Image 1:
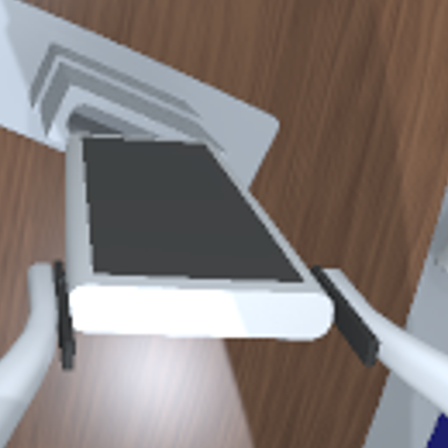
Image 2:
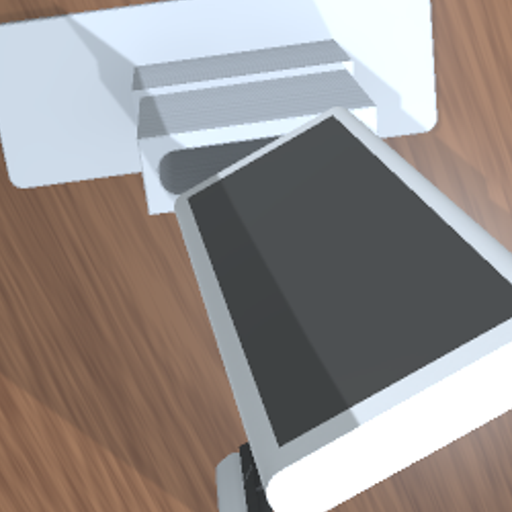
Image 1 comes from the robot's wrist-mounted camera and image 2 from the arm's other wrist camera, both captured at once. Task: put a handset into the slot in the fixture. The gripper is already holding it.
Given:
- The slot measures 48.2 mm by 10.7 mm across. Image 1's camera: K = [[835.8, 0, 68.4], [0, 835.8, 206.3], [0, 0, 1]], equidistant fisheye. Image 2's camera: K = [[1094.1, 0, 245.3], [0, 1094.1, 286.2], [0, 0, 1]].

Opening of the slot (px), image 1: (139, 146)
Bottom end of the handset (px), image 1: (141, 150)
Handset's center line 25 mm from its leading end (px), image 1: (148, 169)
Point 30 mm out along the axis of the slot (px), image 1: (156, 173)
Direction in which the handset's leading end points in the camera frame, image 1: [0.00, -0.29, 0.96]
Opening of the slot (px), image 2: (261, 161)
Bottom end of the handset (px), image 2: (264, 167)
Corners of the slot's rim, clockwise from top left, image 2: (156, 153), (361, 125), (365, 169), (163, 197)
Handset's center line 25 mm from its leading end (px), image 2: (285, 198)
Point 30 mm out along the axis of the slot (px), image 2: (273, 200)
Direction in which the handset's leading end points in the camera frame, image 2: [-0.15, -0.36, 0.92]
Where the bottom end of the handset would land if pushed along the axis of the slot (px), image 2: (262, 161)
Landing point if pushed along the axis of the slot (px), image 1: (138, 146)
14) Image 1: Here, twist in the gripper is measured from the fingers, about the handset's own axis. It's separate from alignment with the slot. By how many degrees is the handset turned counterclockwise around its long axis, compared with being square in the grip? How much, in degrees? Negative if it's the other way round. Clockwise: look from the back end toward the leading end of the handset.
0
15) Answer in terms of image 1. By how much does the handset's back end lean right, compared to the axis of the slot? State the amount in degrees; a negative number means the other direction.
-4
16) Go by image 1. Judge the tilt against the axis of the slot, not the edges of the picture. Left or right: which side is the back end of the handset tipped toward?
Left
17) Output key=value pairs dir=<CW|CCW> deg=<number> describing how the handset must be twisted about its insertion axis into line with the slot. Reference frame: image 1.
dir=CW deg=21
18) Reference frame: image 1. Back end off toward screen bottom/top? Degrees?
Toward screen top, 2°
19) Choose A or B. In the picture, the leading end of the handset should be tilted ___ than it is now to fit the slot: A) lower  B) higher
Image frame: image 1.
B
